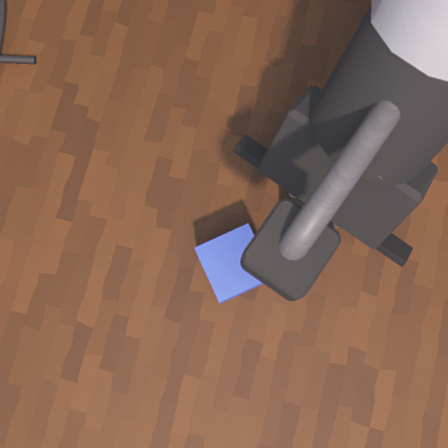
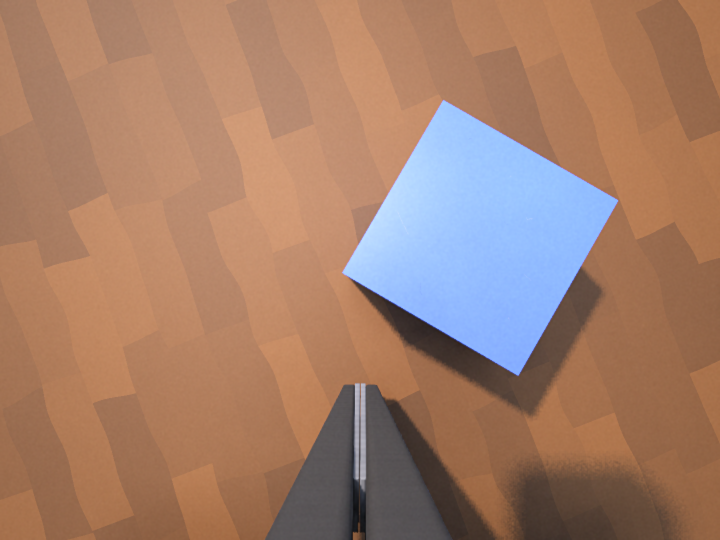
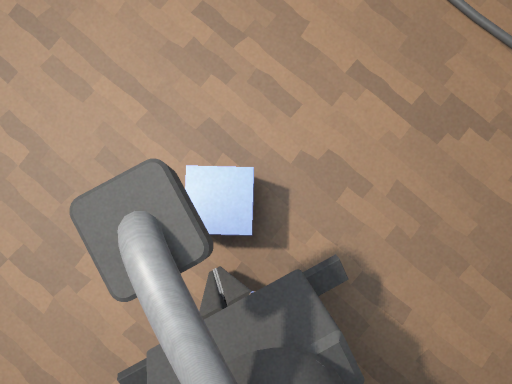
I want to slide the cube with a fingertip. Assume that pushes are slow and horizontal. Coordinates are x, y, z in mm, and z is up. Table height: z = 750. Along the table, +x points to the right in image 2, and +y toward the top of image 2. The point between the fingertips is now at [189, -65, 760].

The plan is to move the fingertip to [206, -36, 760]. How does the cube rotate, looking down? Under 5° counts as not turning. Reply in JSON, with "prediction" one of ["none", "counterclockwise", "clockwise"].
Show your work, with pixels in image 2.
The push goes from [360, 408] to [422, 293].
In image 2, it goes mostly up.
The center of mass is at [459, 245]. Projected to the push's height, it's at [451, 248].
The push's line passes through the center of mass.
Pushing up, through the center of mass, slides it with almost no turn.
Answer: {"prediction": "none"}
